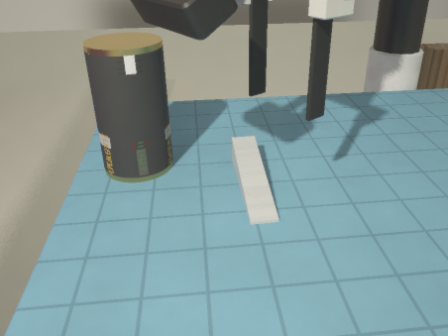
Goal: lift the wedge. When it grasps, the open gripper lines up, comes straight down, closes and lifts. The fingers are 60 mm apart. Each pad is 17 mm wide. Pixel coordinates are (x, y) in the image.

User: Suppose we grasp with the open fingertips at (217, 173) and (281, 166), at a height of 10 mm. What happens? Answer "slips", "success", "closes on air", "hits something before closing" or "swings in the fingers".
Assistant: success
